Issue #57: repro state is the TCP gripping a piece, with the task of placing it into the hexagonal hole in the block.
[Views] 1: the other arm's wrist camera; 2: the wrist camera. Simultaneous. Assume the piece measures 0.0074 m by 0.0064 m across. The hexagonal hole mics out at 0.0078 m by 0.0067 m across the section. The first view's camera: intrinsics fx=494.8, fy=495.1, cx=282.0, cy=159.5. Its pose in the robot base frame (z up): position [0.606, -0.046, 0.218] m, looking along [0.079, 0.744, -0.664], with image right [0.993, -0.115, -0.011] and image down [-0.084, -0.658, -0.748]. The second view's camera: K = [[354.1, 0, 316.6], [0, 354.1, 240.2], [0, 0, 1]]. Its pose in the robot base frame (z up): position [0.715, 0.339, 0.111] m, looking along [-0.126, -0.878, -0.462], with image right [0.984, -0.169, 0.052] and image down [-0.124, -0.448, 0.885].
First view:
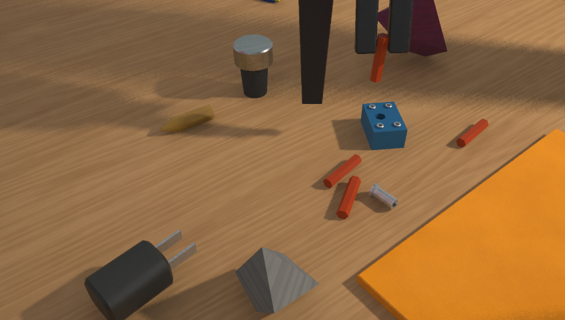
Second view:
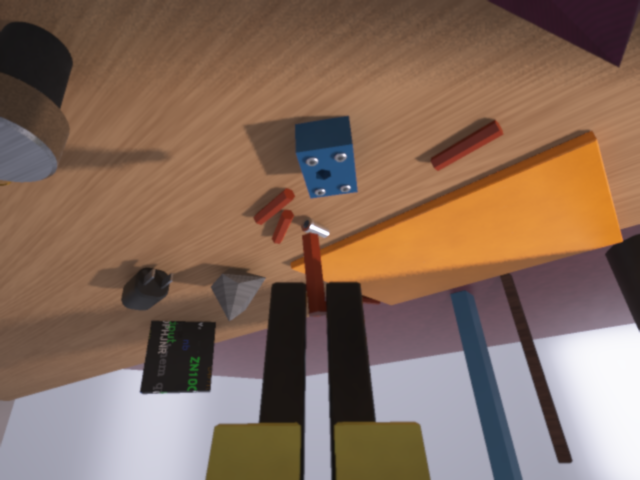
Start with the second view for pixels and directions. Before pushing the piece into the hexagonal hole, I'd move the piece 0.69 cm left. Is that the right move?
No. That move goes the wrong way. Tilt the piece's tail end 3 degrees left, pivoting on its tip. Turn it 10 degrees counterclockwise, as seen from its tail end. Move the piece 0.69 cm right. Then push it straight in.
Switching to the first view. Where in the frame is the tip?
[375, 79]
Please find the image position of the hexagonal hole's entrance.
[380, 116]
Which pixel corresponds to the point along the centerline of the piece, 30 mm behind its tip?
[383, 37]
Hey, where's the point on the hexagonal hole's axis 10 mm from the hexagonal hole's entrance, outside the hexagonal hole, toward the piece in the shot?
[382, 104]
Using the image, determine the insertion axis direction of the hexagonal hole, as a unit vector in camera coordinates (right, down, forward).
[0.01, 0.75, 0.66]
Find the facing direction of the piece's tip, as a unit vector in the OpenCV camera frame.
[-0.03, 0.73, 0.68]
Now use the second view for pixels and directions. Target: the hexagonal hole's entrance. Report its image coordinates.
[323, 174]
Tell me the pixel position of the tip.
[310, 236]
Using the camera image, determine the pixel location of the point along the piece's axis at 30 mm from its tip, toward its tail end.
[317, 311]
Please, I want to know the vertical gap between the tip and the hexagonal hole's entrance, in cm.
2.97 cm
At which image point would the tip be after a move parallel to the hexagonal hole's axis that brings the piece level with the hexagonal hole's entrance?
[307, 176]
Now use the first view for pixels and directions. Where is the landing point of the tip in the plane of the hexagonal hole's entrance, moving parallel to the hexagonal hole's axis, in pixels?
[370, 116]
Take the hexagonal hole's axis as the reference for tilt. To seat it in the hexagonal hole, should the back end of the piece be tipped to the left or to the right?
left
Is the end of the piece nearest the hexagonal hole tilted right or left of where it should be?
left
